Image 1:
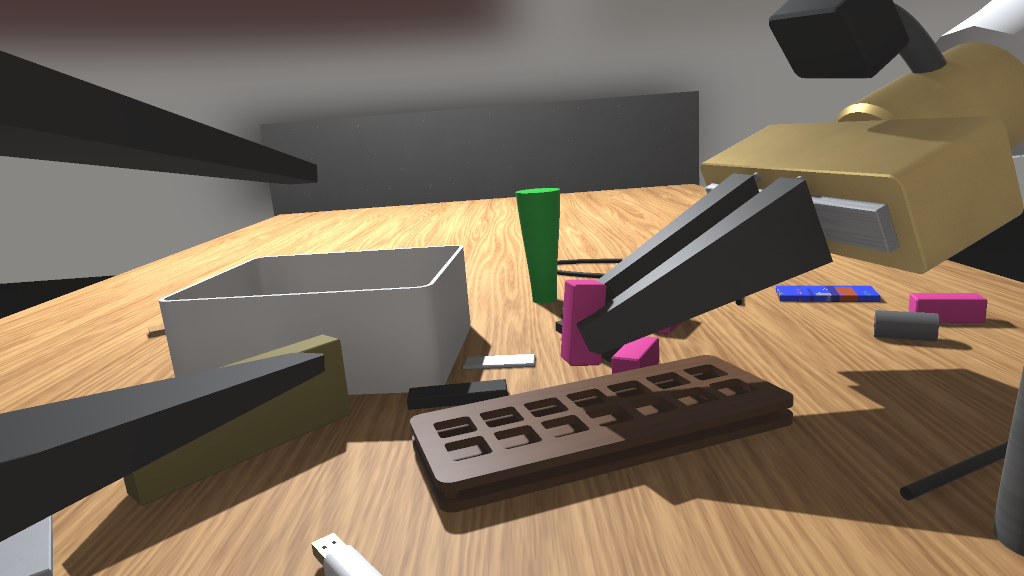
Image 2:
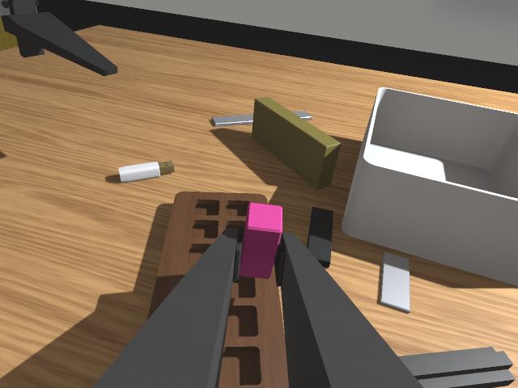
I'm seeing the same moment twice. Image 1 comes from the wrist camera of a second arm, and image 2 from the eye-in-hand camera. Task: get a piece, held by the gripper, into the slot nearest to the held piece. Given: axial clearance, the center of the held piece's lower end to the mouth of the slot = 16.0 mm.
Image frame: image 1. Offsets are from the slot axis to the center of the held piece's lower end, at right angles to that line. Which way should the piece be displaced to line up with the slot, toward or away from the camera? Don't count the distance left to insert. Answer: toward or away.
toward

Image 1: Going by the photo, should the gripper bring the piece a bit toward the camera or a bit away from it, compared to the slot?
A bit toward the camera, 7 mm.

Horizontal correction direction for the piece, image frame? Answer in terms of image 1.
right

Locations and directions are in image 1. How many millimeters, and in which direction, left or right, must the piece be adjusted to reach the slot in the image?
3 mm, right

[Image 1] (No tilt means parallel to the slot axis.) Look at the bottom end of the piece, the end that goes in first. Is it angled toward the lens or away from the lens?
toward

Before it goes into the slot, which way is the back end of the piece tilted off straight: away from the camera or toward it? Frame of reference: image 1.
The back end is tilted 4° away from the camera.

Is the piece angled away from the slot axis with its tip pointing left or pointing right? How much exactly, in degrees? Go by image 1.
Left, 6°

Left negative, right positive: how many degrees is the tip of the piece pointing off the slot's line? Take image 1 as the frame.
-6°

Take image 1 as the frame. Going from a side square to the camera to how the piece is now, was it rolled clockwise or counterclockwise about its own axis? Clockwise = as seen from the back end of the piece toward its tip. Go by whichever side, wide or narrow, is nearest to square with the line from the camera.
Counterclockwise
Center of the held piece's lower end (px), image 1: x=580, y=361
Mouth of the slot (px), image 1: x=588, y=397
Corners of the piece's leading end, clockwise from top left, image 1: x=561, y=357, x=589, y=356, x=599, y=365, x=571, y=366
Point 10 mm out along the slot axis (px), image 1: x=587, y=378
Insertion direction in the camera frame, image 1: [0.07, 0.97, 0.24]
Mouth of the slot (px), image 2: x=239, y=284
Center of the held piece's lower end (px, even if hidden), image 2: x=255, y=265
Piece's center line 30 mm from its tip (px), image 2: x=262, y=228
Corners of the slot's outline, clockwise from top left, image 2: x=224, y=272, x=254, y=272, x=256, y=297, x=223, y=297
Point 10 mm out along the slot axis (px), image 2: x=240, y=272
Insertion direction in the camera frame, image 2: [-0.09, 0.80, 0.60]
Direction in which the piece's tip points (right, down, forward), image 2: [-0.12, 0.71, 0.70]
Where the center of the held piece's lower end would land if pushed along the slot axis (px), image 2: x=252, y=284
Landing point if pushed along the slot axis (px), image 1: x=582, y=392

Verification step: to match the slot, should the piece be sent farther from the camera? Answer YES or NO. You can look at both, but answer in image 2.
NO

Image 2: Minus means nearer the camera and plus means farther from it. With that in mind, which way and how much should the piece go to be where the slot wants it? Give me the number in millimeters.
-1 mm
